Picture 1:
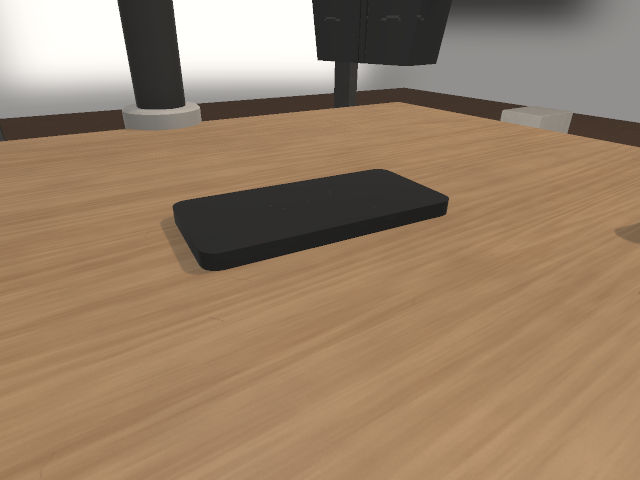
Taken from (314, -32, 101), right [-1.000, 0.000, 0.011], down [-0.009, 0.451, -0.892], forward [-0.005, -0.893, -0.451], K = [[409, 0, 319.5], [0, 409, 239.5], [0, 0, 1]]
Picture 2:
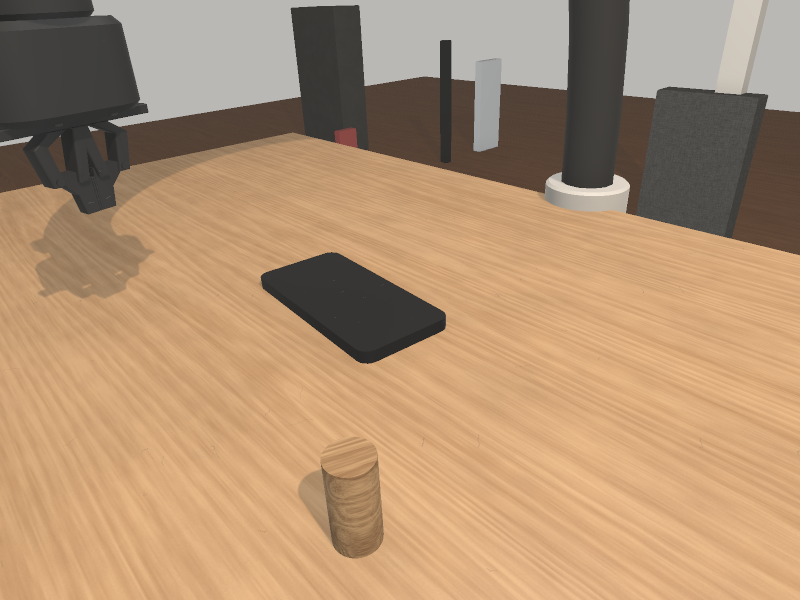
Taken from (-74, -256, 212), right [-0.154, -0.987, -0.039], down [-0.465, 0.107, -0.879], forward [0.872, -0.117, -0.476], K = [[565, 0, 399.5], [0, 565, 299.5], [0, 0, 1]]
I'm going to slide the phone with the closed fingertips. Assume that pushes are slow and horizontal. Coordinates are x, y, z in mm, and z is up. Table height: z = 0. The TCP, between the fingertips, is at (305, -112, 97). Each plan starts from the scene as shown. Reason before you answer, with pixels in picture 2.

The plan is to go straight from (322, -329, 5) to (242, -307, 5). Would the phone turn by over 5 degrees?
Center of mass: (346, 299)
Path: (424, 286) to (414, 343)
Looking along the push, its line passes 59 mm left of the center of mass.
Pushing on the left turns it clockwise.
Answer: Yes.

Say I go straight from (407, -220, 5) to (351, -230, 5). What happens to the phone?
Center of mass: (346, 299)
Path: (288, 257) to (299, 283)
Looking along the push, its line passes 30 mm right of the center of mass.
Pushing on the right turns it counterclockwise.
Answer: It slides, and turns counterclockwise by about 10° (seen from above).

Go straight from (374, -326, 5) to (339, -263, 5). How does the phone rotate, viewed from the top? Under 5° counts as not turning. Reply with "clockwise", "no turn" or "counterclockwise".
Center of mass: (346, 299)
Path: (409, 261) to (340, 286)
Looking along the push, its line passes 22 mm right of the center of mass.
Pushing on the right turns it counterclockwise.
Answer: counterclockwise

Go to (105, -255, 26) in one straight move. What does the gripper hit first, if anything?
Path of the gripper's tip: (98, 208) to (352, 486)
Height above the table: 97 mm to 26 mm
After 240 mm, a finger hits the cylinder at (328, 445).
Answer: The cylinder

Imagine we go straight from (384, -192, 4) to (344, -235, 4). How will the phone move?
Center of mass: (346, 299)
Path: (255, 272) to (305, 287)
The line of the push goes through the center of mass.
That leaves almost no lever to turn it.
Answer: It slides along with almost no turn.
